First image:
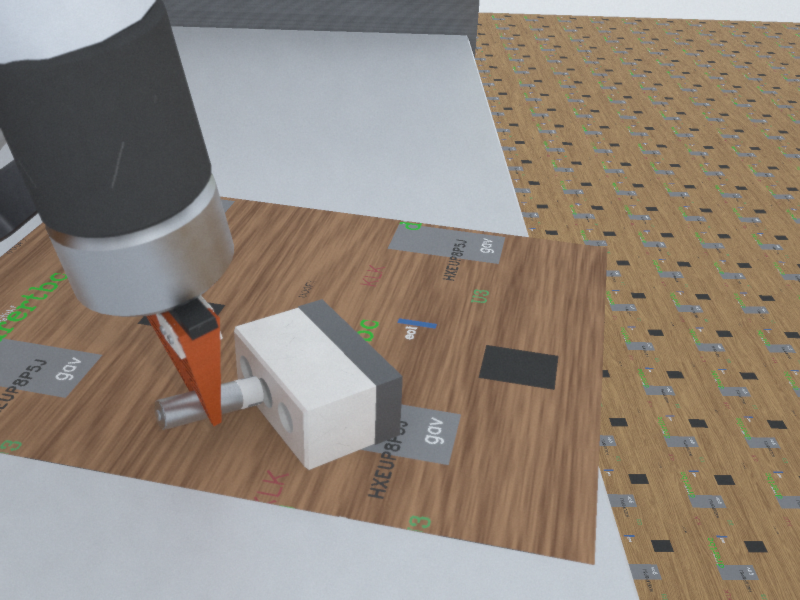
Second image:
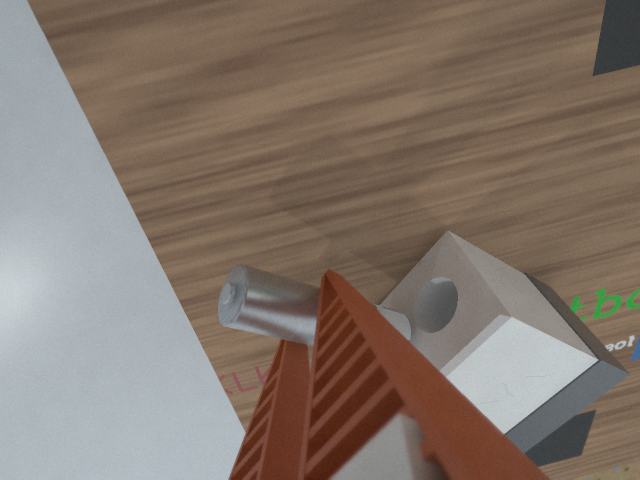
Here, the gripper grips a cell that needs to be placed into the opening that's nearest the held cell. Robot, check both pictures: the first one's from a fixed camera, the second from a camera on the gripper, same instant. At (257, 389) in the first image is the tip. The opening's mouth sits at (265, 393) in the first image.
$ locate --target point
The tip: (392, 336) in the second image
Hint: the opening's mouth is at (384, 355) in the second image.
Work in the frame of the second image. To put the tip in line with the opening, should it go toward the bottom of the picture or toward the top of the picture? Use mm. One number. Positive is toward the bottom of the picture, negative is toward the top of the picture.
+5.8
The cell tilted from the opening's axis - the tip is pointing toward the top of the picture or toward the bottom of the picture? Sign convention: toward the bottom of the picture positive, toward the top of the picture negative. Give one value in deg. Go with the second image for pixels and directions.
-5
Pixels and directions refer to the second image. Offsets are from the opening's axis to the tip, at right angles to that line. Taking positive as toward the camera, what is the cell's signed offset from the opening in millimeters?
+2.4 mm
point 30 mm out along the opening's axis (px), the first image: (207, 413)
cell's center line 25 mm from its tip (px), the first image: (210, 402)
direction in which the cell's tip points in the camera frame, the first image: [0.81, -0.18, 0.55]
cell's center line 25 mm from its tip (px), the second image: (321, 317)
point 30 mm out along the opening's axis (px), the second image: (296, 324)
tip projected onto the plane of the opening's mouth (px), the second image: (396, 337)
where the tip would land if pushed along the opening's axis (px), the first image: (260, 388)
